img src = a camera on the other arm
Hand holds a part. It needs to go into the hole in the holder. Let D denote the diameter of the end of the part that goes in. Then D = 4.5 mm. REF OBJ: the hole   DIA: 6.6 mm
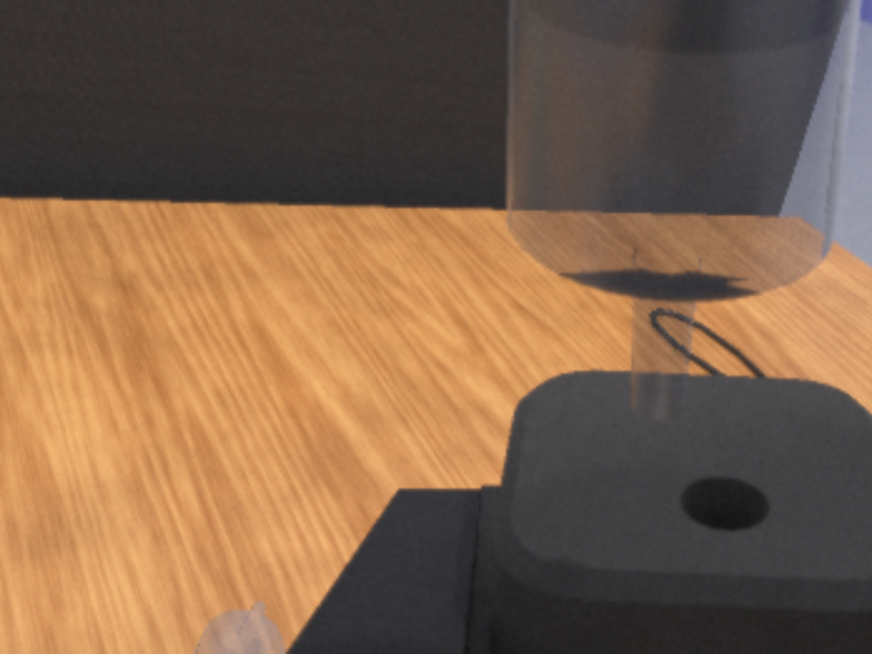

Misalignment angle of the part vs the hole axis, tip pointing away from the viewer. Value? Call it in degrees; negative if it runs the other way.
5
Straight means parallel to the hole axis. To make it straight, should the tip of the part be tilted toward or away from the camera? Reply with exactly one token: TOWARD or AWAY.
TOWARD
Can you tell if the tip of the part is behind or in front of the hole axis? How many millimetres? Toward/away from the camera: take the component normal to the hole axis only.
In front, 4 mm
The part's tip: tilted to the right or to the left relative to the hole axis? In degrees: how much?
Left, 1°
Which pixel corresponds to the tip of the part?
[657, 403]
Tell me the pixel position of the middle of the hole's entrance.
[724, 502]
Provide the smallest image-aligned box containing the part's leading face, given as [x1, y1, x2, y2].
[631, 388, 683, 419]
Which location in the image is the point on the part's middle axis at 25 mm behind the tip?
[678, 65]
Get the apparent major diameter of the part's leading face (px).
52 px
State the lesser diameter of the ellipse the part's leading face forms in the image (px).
31 px
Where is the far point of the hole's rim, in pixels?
[724, 477]
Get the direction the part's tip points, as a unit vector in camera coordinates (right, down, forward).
[-0.04, 0.94, 0.34]
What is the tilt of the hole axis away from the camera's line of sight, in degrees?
56°
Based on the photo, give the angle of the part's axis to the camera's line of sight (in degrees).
54°
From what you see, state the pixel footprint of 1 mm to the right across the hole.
13.6
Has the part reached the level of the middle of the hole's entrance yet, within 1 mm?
No
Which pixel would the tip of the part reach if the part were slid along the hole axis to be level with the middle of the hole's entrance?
[651, 531]
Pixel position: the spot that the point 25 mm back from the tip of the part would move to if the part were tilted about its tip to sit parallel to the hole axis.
[674, 54]
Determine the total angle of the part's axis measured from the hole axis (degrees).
5°
